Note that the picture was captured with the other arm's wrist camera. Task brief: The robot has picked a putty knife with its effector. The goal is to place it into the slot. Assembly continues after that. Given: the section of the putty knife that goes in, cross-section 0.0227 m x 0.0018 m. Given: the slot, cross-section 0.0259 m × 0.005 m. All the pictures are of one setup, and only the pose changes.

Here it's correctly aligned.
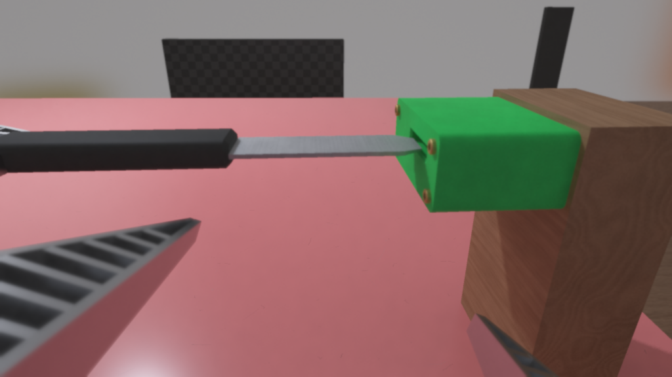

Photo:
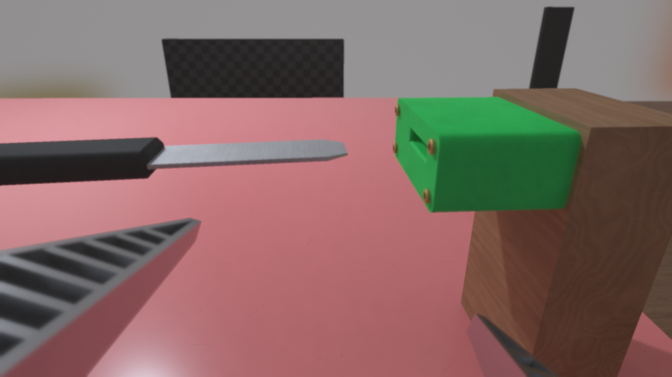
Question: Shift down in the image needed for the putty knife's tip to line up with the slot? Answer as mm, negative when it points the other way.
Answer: -1.2

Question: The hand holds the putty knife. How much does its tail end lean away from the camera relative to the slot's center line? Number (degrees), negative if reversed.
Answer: -1

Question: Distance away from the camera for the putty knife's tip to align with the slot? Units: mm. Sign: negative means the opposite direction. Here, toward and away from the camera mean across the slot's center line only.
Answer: -0.4

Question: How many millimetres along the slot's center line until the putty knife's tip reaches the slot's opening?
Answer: 29.1 mm

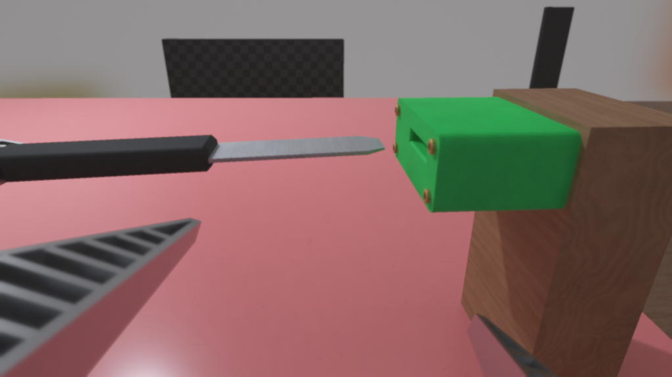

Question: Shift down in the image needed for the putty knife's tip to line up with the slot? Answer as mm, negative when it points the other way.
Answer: +0.5

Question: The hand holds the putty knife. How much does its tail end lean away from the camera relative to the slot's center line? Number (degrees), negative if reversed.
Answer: -1

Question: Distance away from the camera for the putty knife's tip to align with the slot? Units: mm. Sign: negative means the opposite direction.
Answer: -16.4

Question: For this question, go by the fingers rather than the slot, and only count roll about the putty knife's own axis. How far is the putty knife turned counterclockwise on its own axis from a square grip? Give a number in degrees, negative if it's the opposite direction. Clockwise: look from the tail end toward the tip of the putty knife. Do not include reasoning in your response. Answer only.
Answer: 0

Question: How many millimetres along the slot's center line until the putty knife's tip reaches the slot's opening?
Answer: 11.7 mm
